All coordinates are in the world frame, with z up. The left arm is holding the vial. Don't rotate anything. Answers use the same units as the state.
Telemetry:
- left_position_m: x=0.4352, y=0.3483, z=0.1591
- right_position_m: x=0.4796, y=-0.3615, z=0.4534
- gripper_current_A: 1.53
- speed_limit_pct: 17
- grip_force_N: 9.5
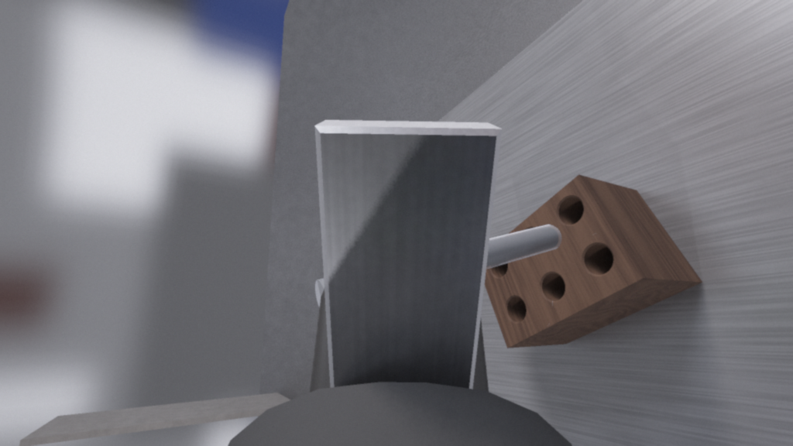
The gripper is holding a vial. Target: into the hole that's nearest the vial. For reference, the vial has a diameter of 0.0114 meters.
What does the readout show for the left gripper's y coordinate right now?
0.3483
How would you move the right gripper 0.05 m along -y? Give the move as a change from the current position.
x=0.0000, y=-0.0500, z=0.0000
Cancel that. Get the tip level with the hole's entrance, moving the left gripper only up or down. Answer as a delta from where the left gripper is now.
x=0.0000, y=0.0000, z=-0.0310
